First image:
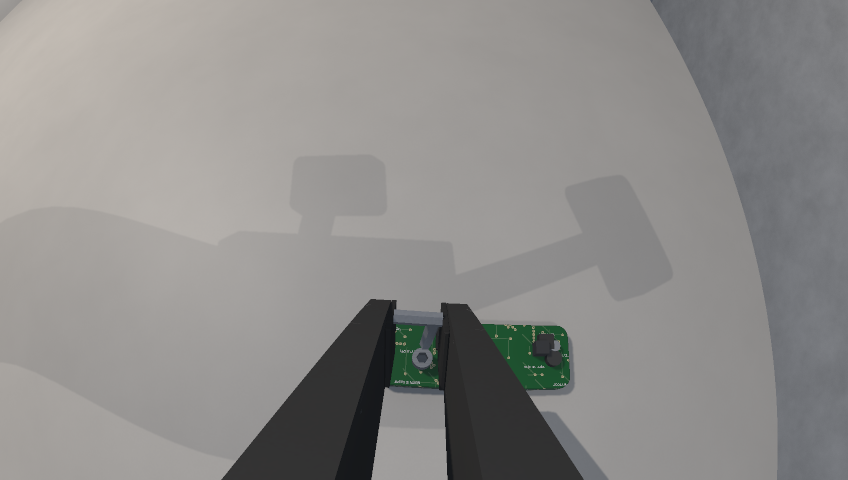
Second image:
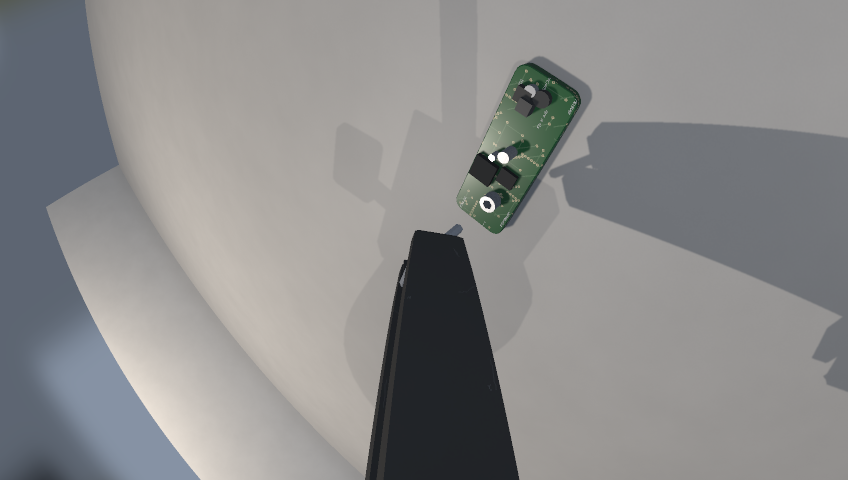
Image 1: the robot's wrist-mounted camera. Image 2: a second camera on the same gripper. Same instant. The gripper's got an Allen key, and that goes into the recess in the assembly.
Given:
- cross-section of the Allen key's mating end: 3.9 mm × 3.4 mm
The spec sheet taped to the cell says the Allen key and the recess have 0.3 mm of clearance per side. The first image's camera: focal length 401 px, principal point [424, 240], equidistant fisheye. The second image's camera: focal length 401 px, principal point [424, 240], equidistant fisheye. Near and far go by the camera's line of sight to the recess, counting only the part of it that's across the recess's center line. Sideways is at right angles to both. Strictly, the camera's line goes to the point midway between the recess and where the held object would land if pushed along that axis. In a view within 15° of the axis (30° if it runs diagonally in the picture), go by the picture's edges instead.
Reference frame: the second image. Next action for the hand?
It's lined up and straight, so guide it straight in.
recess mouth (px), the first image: [422, 357]
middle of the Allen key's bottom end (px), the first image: [425, 344]
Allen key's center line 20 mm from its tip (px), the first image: [431, 329]
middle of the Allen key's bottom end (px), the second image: [459, 227]
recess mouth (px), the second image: [487, 204]
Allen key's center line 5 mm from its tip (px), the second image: [452, 233]
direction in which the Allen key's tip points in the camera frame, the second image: [0.60, -0.48, 0.64]
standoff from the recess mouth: 22 mm
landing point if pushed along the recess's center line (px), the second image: [486, 204]
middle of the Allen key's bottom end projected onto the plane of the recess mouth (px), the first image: [422, 356]
